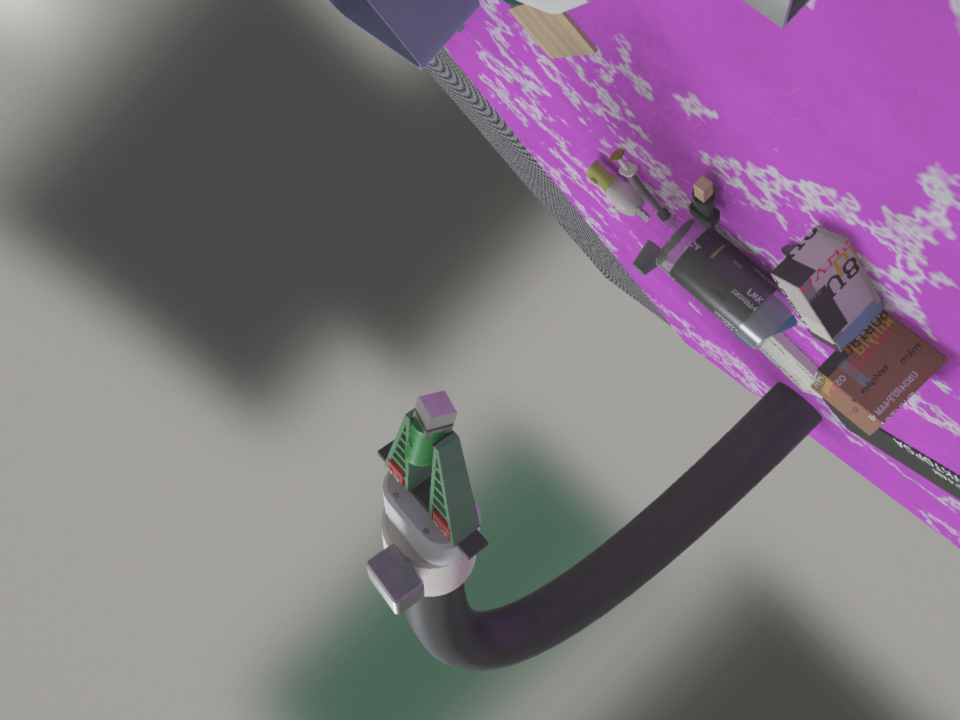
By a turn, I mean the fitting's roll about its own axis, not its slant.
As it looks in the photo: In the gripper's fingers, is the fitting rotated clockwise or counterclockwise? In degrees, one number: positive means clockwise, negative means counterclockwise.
+14.5
